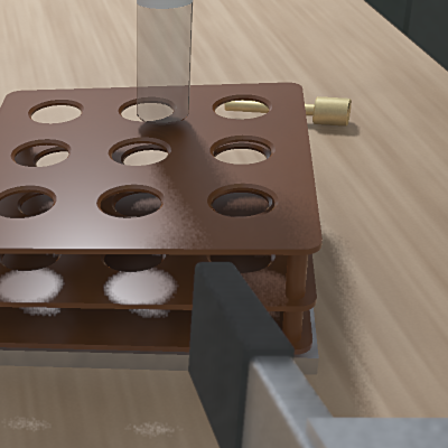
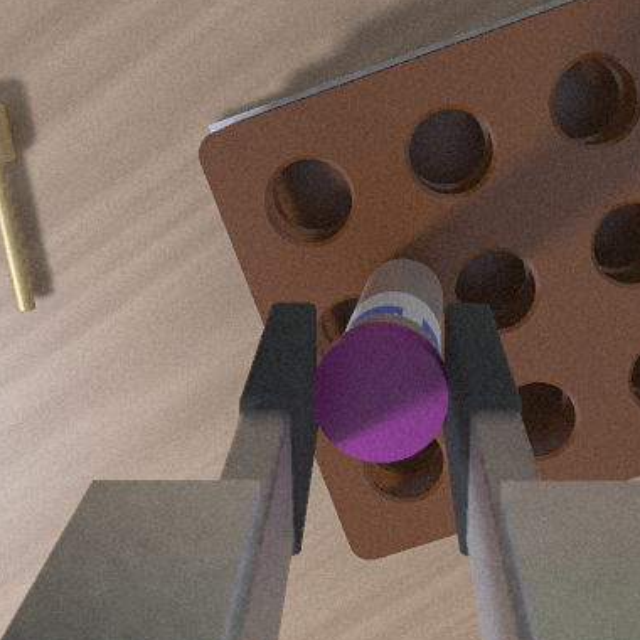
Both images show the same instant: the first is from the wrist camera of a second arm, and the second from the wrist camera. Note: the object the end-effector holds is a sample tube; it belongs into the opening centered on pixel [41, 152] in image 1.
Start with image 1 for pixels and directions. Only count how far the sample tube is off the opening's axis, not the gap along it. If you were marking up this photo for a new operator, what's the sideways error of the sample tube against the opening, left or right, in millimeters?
Right, 38.1 mm
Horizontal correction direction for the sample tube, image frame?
left
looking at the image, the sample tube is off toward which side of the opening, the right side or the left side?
the right side
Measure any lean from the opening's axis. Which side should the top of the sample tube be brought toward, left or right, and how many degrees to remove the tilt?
Left, 2°
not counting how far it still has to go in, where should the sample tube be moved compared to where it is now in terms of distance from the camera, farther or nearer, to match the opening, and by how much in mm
nearer, 13.2 mm
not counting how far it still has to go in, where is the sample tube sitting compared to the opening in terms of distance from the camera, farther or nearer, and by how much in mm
farther, 13.2 mm
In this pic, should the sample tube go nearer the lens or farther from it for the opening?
Nearer
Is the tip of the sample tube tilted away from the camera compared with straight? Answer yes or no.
no
